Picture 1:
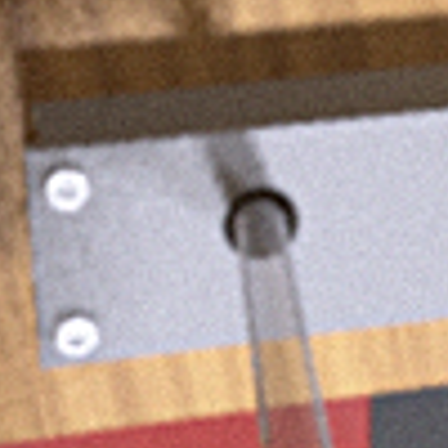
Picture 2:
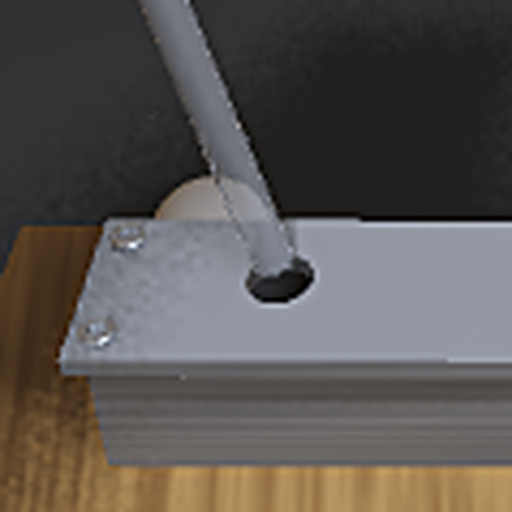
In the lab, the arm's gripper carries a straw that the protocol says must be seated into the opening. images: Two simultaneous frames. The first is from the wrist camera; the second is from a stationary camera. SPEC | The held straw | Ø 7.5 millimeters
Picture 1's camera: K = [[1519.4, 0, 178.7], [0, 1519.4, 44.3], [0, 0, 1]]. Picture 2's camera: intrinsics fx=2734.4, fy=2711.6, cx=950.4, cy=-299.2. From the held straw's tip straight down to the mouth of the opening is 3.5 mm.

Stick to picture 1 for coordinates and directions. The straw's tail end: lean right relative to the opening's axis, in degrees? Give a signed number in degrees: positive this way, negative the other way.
-10

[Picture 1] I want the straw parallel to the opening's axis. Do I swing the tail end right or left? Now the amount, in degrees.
10 degrees right

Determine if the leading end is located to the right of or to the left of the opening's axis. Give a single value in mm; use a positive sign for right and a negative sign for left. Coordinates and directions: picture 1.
-1

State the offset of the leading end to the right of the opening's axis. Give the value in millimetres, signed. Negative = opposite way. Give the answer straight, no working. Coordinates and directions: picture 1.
-1

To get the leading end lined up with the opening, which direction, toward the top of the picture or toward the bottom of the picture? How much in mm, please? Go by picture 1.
1 mm down

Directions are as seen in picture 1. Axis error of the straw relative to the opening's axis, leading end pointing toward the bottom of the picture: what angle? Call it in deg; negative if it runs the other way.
0
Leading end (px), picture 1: (260,225)
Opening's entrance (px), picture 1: (261,223)
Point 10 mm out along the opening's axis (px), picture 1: (277,248)
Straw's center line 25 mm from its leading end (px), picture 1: (271,296)
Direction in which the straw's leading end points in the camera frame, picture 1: [-0.01, -0.26, 0.97]
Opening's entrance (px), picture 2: (280,279)
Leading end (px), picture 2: (273,260)
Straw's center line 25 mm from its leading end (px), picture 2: (231,160)
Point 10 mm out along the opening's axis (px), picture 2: (273,239)
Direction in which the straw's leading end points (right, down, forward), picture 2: [0.16, 0.82, 0.55]
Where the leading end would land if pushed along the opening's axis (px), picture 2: (275,274)
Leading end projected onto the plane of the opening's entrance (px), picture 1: (254,217)

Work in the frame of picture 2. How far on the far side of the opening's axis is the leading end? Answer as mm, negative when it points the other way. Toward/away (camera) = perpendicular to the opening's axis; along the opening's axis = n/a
1
